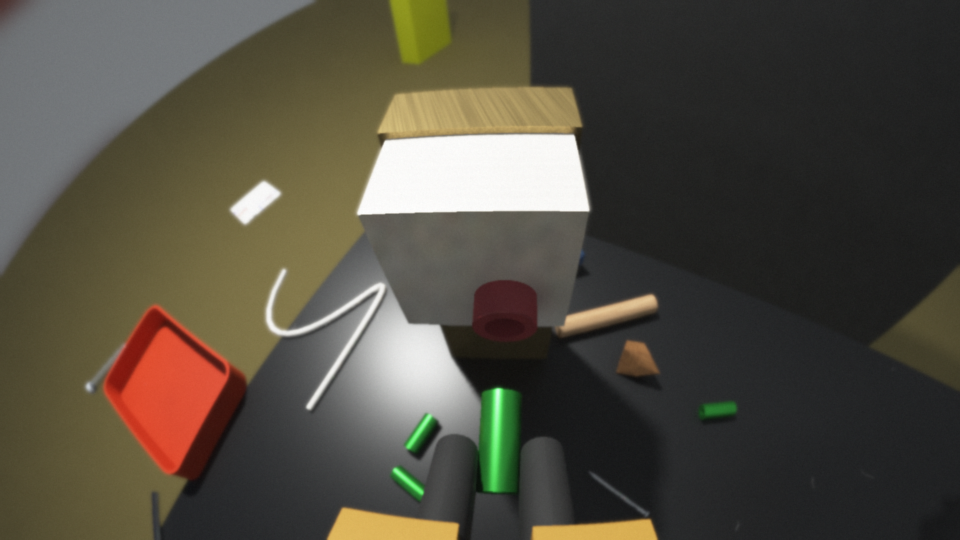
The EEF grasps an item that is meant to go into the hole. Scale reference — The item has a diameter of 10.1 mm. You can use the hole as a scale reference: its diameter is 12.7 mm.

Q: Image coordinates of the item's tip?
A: (501,395)

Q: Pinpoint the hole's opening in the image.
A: (504,328)

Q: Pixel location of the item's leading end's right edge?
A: (521,395)

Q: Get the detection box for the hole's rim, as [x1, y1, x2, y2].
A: [484, 318, 525, 337]

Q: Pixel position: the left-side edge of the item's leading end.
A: (481,394)

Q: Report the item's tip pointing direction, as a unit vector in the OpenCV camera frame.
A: [0.06, -0.81, 0.58]

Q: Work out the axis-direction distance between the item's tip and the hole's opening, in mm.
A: 26 mm

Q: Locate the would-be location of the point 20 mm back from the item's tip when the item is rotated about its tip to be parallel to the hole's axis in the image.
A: (498,473)

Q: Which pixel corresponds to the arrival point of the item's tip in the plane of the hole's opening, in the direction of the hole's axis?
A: (504,307)

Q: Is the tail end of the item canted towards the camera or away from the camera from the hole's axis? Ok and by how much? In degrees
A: 0°

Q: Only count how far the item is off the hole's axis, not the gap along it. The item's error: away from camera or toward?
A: Toward the camera.

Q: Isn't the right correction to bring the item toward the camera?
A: No
